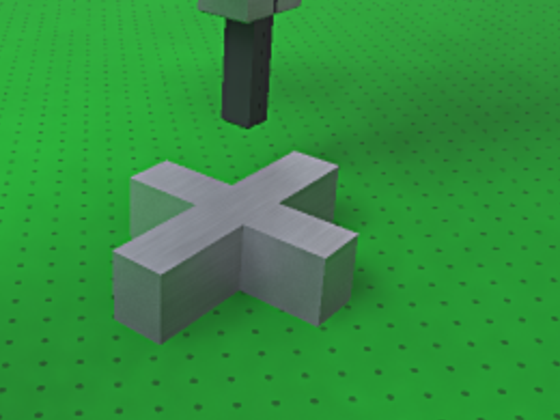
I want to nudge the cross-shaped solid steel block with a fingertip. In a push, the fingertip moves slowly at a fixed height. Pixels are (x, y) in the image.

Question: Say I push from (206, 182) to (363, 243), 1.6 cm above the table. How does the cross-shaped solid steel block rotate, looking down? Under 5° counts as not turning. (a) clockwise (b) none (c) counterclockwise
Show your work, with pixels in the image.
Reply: In the image, it goes mostly right.
The center of mass is at (235, 236). Projected to the push's height, it's at (236, 226).
The push's line passes above the center of mass.
Pushing right, above the center of mass, turns it clockwise.
Answer: a
